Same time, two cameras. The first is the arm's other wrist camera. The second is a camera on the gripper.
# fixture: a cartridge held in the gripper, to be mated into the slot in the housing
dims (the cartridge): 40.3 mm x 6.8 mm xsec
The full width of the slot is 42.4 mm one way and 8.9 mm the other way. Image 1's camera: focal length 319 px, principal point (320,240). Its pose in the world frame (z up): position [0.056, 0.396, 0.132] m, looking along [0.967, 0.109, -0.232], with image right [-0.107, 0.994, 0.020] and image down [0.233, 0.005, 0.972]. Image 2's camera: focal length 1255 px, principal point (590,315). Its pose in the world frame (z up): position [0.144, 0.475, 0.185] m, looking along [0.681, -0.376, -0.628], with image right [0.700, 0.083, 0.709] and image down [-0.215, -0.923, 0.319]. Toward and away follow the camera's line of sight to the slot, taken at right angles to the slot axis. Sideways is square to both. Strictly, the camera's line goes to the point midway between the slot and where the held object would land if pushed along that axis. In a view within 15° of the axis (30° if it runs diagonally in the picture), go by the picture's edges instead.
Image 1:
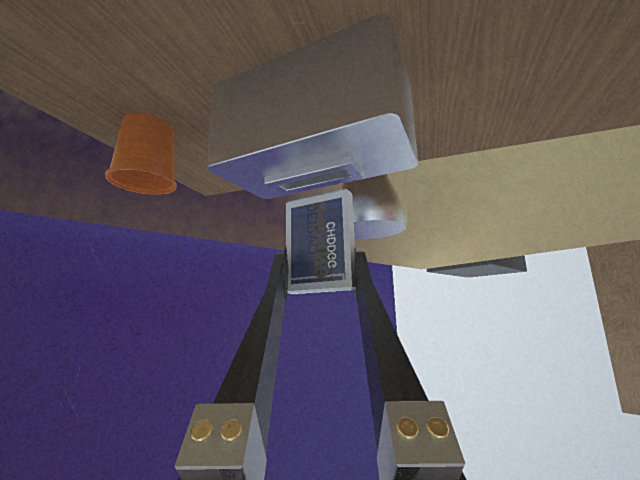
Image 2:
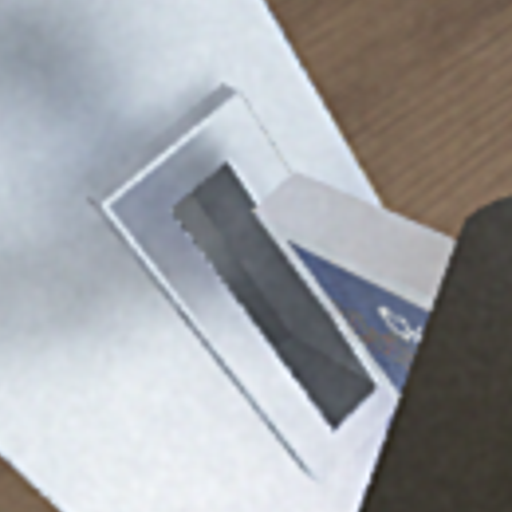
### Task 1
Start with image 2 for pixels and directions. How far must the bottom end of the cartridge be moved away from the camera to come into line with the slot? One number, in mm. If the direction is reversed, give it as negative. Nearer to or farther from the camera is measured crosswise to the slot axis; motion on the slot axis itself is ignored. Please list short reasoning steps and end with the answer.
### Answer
Image 2: leading end at (349,300), slot at (286,306)
Image 1: leading end at (317,196), slot at (313,180)
Let g be the gap along the axis, d the offset away from image 2's camera, and s the offset downward in image 2
s ≈ -4.5 mm
In image 2 it looks 6.3 mm out along the axis: 0.63 g + 0.78 d + 0.02 s = 6.3
In image 1 it looks 9.0 mm out along the axis: 0.91 g + 0.3 d - 0.27 s = 9.0
Solving: g = 8.0 mm, d = 1.7 mm
Final answer: -1.7
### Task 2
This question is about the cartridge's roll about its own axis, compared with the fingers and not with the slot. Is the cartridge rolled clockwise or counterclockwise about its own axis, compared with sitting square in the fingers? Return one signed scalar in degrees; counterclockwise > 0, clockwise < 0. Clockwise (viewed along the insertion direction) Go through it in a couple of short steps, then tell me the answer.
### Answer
Across its leading end, its midline runs from (337,312) to (360,289)
Square in the fingers, that would run from (335,306) to (363,295)
So it's rolled about 28° counterclockwise
Final answer: 28
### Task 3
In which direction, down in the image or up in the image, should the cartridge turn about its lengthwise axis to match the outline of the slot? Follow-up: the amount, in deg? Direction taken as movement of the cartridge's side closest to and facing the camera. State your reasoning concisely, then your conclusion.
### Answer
Across its leading end, its midline runs from (337,312) to (360,289)
Matched to the slot, that would run from (337,312) to (361,289)
So it's rolled about 2° down in the image
Final answer: 2° up
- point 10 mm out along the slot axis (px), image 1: (314,197)
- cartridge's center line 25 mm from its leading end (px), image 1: (318,237)
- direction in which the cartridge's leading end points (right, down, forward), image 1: [-0.03, -0.97, 0.23]
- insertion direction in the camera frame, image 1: [-0.02, -0.97, 0.23]
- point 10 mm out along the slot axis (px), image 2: (331,332)
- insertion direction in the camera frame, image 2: [-0.71, -0.32, 0.63]
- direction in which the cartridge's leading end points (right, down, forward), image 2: [-0.71, -0.32, 0.63]
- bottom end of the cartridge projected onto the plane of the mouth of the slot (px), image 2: (313,281)
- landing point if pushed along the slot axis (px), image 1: (317,183)
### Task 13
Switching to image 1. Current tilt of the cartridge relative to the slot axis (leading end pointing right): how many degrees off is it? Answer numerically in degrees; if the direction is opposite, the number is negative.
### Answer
0
